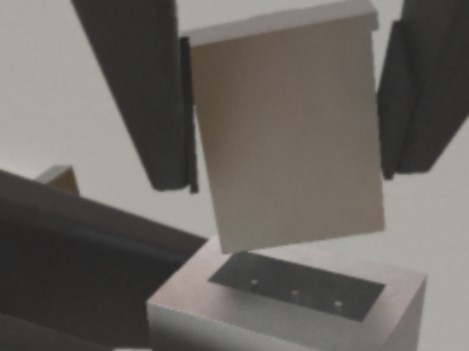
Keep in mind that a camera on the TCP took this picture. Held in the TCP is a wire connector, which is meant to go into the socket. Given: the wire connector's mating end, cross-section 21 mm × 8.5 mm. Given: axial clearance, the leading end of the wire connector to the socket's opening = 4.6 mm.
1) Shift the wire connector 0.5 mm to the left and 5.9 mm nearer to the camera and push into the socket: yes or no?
No. Swing the wire connector's back end 8 degrees to the right and 4 degrees nearer to the camera, pivoting on its leading end. Roll it 27 degrees clockwise, as seen from its back end. Then make that move, and guide it straight in.
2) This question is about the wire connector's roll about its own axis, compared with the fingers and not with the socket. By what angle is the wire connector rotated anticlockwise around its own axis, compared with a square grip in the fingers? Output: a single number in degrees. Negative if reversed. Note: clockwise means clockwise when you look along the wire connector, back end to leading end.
-4
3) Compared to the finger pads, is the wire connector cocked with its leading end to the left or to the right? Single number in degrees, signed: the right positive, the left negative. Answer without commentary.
7
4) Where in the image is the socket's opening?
(295, 283)
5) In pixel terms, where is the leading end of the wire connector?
(300, 230)
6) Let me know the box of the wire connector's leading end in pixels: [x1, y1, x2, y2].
[222, 205, 385, 255]
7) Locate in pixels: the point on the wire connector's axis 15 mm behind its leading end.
(286, 121)
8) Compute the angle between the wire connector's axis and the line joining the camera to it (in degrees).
64
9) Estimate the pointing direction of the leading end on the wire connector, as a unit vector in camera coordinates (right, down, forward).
[0.19, 0.84, 0.51]
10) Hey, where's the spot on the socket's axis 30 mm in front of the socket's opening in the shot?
(300, 54)
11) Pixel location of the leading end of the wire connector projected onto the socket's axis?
(295, 253)
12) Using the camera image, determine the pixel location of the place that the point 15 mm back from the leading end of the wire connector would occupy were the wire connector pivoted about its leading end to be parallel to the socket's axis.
(303, 123)
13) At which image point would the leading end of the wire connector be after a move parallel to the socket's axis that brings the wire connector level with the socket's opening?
(299, 259)
